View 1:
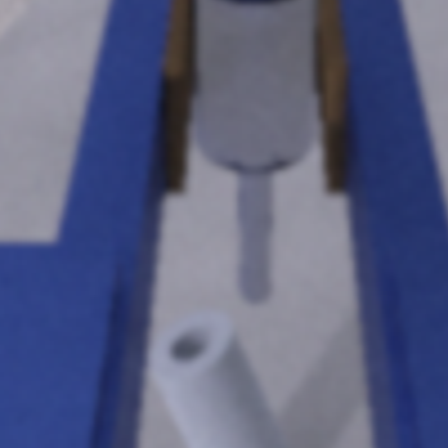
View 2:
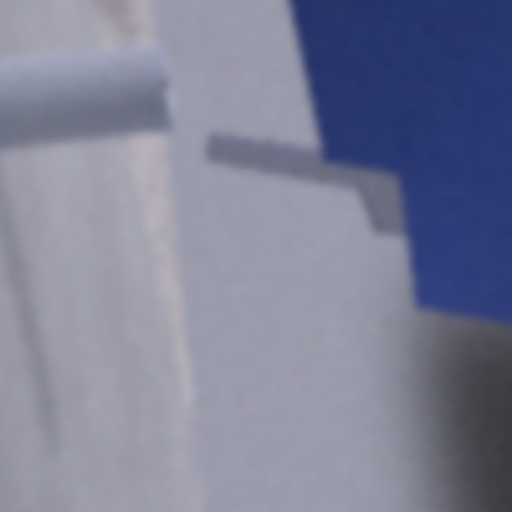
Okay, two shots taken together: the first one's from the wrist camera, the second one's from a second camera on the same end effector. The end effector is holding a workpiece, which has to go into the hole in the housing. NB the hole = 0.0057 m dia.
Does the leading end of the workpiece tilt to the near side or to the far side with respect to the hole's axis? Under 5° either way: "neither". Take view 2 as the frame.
Far side
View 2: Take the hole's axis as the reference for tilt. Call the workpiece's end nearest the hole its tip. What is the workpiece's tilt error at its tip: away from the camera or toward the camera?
The tip is off by 16° away from the camera.
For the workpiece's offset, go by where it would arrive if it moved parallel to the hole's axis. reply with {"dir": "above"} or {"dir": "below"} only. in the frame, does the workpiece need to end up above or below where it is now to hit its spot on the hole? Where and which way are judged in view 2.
{"dir": "above"}
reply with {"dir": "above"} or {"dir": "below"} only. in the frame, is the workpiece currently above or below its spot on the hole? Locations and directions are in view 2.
{"dir": "below"}
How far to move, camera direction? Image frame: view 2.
6.5 mm away from the camera.
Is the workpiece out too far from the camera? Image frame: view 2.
No
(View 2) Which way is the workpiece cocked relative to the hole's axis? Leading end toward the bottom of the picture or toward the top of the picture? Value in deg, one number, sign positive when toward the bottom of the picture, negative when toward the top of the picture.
-15
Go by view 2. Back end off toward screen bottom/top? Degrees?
Toward screen bottom, 15°
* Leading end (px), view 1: (255, 293)
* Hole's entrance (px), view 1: (191, 343)
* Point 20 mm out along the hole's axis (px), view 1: (129, 212)
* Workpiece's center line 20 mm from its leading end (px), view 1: (255, 155)
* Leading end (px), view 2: (210, 147)
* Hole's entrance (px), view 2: (168, 87)
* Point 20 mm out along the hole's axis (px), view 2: (321, 70)
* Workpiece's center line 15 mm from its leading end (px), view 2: (324, 166)
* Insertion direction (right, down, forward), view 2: [-0.98, 0.13, -0.14]
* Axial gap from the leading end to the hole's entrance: 4.5 mm
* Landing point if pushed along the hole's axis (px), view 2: (174, 152)
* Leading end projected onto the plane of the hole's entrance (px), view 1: (268, 322)
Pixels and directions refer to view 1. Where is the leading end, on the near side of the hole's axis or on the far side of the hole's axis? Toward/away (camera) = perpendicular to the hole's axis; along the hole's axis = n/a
Near side
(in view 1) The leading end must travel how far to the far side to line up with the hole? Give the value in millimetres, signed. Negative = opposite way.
4.1
